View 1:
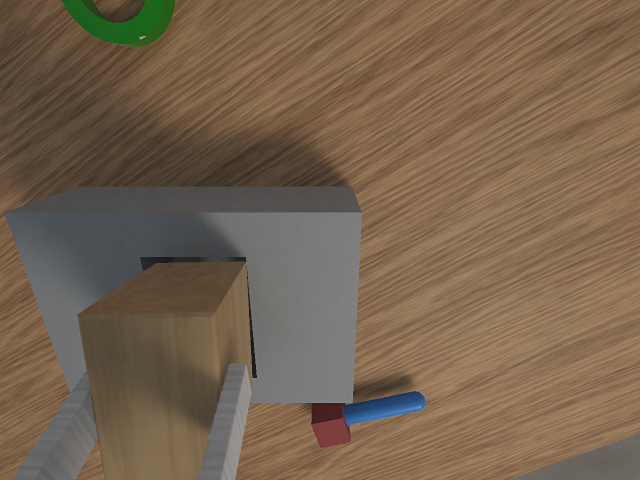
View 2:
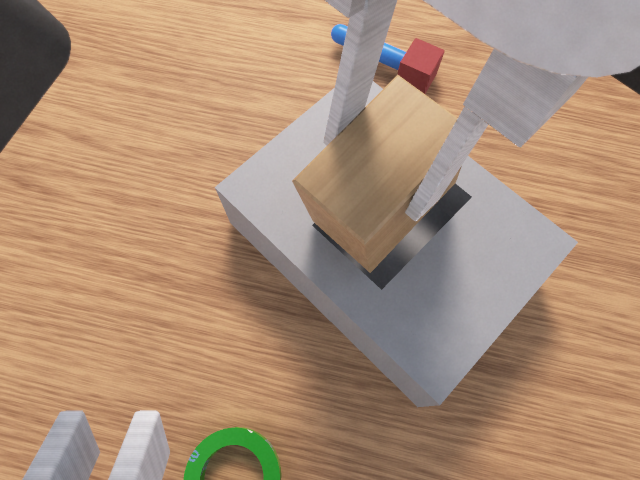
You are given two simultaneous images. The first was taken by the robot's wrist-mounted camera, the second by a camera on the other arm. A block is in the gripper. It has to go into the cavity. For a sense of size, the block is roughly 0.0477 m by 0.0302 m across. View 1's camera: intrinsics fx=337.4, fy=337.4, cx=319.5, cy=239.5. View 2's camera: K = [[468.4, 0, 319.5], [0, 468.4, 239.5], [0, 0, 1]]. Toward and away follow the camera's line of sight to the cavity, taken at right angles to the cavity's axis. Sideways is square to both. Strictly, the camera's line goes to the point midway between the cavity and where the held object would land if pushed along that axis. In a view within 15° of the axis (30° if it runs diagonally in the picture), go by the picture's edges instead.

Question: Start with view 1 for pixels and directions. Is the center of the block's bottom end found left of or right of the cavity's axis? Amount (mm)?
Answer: 2.0 mm right

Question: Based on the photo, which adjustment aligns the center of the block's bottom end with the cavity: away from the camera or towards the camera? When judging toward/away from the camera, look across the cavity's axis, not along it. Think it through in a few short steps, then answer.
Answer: View 1: leading end at (207, 325), cavity at (203, 322)
View 2: leading end at (383, 202), cavity at (393, 210)
Let g be the gap along the axis, d the offset away from view 1's camera, and s the offset to the right in view 1
s ≈ 2.0 mm
In view 1 it looks 0.5 mm out along the axis: 0.64 g + 0.77 d - 0.01 s = 0.5
In view 2 it looks -4.5 mm across the axis (right is positive): 0.79 d - 0.61 s = -4.5
Solving: g = 5.8 mm, d = -4.2 mm
=> away

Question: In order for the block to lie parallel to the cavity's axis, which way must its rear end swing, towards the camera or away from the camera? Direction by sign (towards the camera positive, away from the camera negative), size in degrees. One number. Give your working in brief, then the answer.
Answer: If it were straight, the block would be seen about 40° from end-on
It's seen about 30° from end-on
Its rear end leans 40 - 30 = 10° towards the camera, so its leading end points away from the camera
=> -10
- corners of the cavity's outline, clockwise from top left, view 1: (139, 256), (245, 256), (256, 377), (166, 377)
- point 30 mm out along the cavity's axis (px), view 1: (170, 383)
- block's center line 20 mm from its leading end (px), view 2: (382, 183)
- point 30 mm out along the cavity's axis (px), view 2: (406, 174)
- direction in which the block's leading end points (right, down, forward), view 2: [0.14, 0.26, 0.95]
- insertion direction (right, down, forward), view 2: [-0.01, 0.35, 0.94]
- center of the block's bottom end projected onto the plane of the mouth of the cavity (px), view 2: (381, 209)
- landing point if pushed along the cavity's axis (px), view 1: (212, 316)

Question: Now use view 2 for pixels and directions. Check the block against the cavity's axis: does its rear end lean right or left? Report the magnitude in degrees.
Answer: 6 deg left
